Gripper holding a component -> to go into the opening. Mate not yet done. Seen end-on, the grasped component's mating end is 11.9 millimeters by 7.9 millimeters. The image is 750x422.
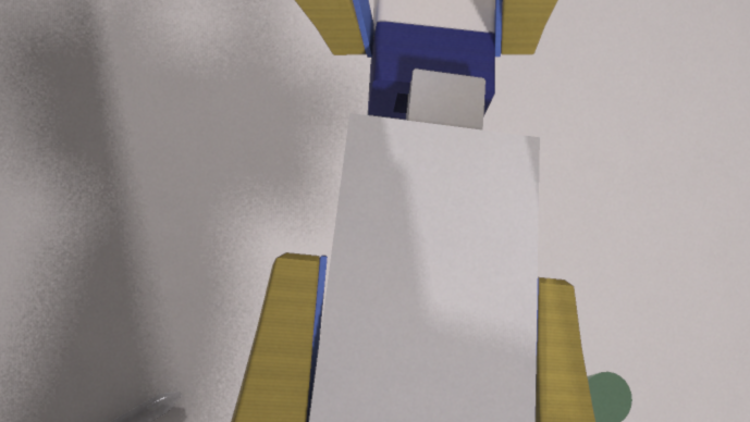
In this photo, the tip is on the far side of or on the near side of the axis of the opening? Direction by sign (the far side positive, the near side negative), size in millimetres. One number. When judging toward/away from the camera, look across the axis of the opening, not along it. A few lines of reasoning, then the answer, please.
Tip at (446,85), opening at (429,106)
Gap along the axis ≈ 0.8 mm
Pushed straight in, it lands at (446,81)
Its miss has a component of 25.1 px to the near side
Scale that way ≈ 2.53 px/mm
Offset = 25.1 / 2.53 = 9.9 mm
So: -9.9
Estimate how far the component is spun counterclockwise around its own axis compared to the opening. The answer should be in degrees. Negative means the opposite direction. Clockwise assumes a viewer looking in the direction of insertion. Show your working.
Across its tip, its midline runs from (412,81) to (479,90)
Matched to the opening, that would run from (412,80) to (479,90)
So it's rolled about 1° counterclockwise
So: 1
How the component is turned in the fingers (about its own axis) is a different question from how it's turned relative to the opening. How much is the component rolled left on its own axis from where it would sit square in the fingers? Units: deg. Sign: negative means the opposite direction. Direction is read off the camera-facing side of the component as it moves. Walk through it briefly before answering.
Across its tip, its midline runs from (412,81) to (479,90)
Square in the fingers, that would run from (413,78) to (478,92)
So it's rolled about 8° left
So: 8
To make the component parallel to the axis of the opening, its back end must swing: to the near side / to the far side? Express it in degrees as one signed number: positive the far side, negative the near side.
6
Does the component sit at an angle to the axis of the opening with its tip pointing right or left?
Right
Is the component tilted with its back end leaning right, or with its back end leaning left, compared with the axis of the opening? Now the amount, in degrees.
3° left
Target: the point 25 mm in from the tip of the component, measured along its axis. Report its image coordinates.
(436,223)
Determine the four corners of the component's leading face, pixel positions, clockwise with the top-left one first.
(415,68), (483,78), (475,101), (410,92)
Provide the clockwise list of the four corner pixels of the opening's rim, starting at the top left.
(397,93), (466,99), (458,118), (393,112)
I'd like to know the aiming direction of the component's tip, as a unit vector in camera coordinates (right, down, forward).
[0.05, -0.91, 0.42]
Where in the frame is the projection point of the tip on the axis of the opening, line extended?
(428,109)
